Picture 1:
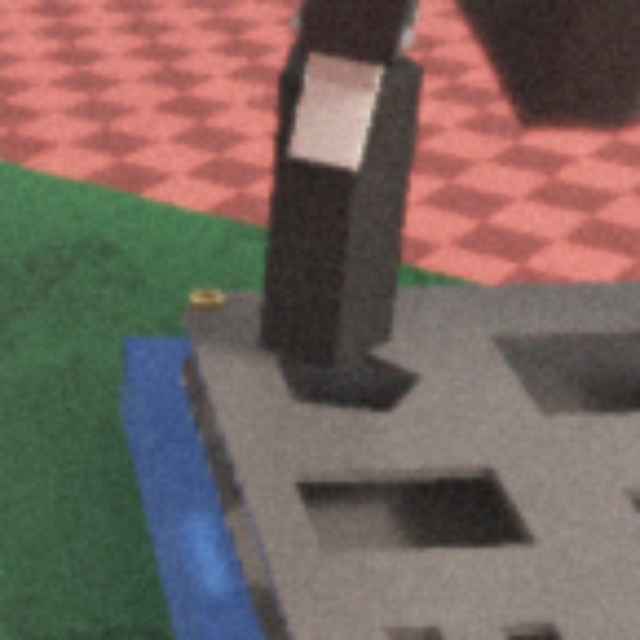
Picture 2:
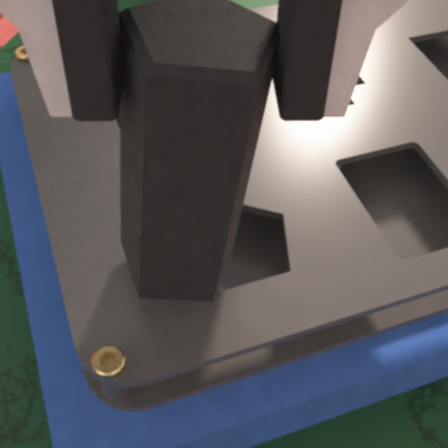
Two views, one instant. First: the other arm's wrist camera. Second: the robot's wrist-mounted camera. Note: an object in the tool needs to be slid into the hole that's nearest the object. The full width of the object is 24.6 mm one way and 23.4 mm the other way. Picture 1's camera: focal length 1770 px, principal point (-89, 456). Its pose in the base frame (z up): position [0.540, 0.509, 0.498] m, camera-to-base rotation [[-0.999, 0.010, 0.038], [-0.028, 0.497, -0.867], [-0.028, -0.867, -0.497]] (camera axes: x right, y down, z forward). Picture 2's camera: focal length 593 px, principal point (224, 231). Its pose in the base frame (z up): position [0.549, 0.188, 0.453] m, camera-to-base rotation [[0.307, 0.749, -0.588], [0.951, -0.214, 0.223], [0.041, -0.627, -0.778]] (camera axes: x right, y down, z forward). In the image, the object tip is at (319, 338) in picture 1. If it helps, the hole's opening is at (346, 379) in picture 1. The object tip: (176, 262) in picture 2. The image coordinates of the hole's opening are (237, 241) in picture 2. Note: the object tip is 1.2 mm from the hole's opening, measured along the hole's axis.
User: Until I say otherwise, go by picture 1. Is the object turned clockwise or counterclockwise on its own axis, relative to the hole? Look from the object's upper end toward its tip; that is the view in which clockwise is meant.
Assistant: Clockwise
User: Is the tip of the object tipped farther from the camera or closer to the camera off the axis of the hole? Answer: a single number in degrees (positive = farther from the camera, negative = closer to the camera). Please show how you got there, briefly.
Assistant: If it were straight, the object would be seen about 64° from end-on
It's seen about 59° from end-on
Its upper end leans 64 - 59 = 5° closer to the camera, so its tip points farther from the camera
Answer: 5
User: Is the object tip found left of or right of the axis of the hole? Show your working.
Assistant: Tip at (319, 338), hole at (346, 379)
Gap along the axis ≈ 1.2 mm
Pushed straight in, it lands at (319, 343)
Its miss has a component of 31.0 px left
Scale that way ≈ 5.53 px/mm
Offset = 31.0 / 5.53 = 5.6 mm
Answer: Left
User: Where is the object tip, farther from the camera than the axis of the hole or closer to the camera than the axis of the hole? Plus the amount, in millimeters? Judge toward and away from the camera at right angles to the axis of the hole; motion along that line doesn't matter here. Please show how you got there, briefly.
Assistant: Picture 1: tip at (319, 338), hole at (346, 379)
Picture 2: tip at (176, 262), hole at (237, 241)
Let g be the gap along the axis, d the offset away from picture 1's camera, and s the offset to the right in picture 1
s ≈ -5.6 mm
In picture 1 it looks 7.2 mm out along the axis: 0.89 g + 0.45 d = 7.2
In picture 2 it looks -12.6 mm across the axis (right is positive): -0.98 d - 0.18 s = -12.6
Solving: g = 1.1 mm, d = 13.9 mm
Answer: Farther, 13.9 mm
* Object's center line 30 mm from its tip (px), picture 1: (333, 195)
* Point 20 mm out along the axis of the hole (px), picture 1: (357, 279)
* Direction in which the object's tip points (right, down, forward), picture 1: [0.05, 0.82, 0.57]
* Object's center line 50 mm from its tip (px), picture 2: (199, 67)
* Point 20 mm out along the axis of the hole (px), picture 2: (242, 180)
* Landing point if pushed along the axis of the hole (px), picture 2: (176, 265)
